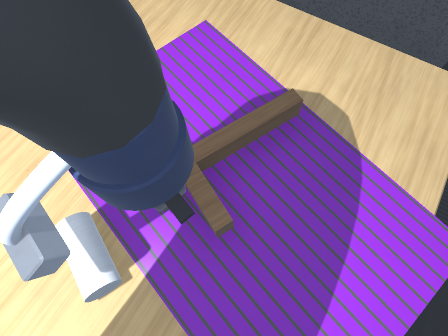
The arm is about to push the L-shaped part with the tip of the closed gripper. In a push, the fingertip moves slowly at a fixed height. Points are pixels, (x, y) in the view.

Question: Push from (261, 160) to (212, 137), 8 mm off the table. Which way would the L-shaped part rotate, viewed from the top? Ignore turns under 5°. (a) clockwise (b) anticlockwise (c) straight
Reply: b
